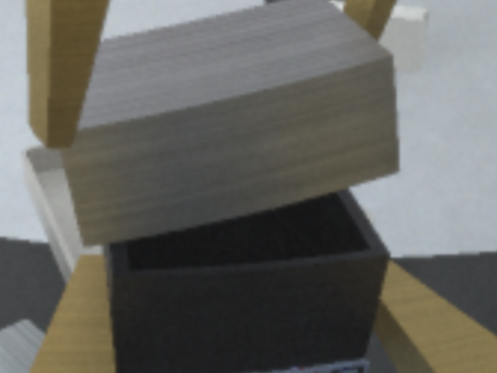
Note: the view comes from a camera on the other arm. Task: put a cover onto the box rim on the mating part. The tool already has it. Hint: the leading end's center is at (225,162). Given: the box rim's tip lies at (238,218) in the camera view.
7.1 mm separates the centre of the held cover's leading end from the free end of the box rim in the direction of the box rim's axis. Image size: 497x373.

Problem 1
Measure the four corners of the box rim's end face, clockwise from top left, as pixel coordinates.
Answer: (103,179), (334,166), (390,253), (112,277)
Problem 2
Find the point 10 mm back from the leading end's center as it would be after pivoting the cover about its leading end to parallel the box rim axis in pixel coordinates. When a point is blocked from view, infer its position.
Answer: (229,104)
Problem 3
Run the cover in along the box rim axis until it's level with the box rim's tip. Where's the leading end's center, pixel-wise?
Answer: (221,200)
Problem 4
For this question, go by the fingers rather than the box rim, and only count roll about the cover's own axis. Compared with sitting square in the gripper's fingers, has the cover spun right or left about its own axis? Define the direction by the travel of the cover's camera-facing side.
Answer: left
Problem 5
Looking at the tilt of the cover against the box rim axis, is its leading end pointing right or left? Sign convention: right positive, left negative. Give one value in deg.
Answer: 11
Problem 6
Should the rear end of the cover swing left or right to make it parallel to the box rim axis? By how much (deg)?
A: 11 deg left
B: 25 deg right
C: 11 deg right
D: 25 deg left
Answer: C
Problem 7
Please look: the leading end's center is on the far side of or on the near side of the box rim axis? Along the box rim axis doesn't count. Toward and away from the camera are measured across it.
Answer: far side
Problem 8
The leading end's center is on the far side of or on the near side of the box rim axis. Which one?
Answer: far side
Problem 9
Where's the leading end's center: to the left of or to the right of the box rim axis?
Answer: left
